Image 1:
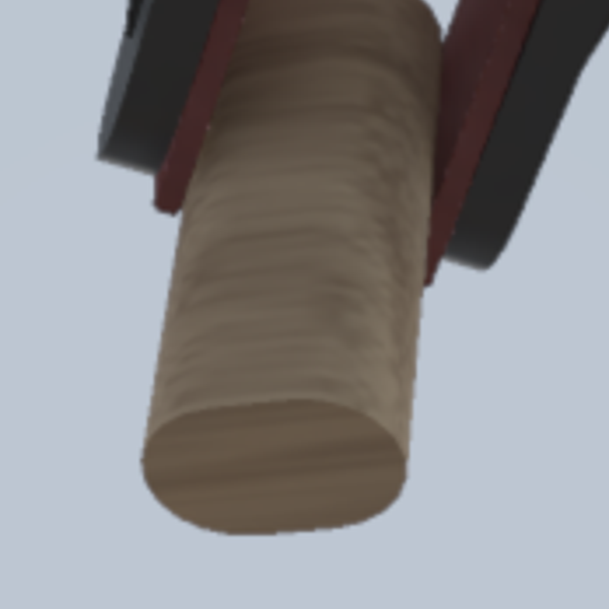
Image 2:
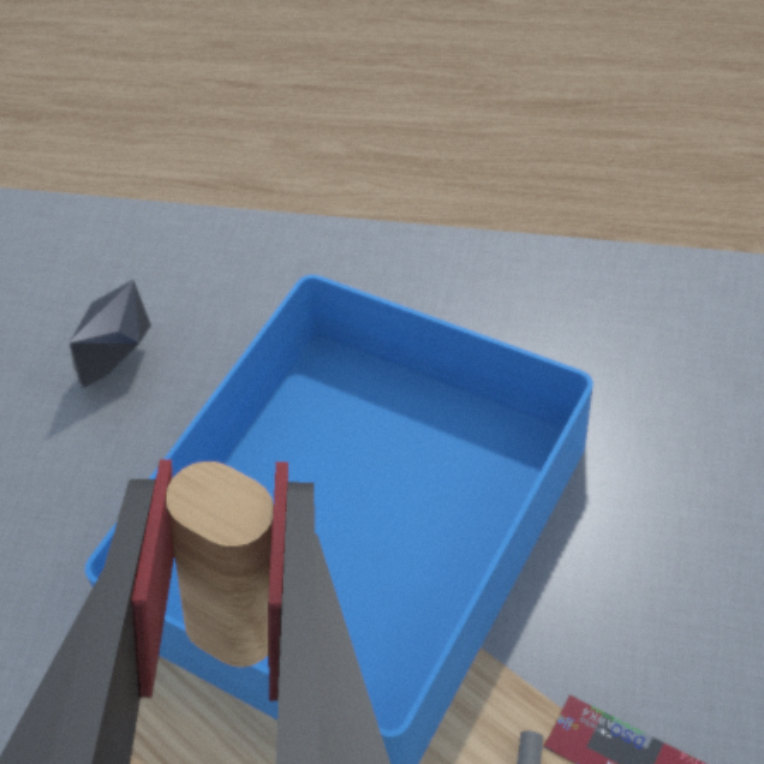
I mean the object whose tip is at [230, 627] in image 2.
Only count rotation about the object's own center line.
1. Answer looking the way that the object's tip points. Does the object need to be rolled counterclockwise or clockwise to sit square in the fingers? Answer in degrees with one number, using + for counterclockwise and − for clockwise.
31.1
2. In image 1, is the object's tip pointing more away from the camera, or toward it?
toward
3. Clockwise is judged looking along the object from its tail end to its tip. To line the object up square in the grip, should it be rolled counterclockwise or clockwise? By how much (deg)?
counterclockwise, 31.1 degrees
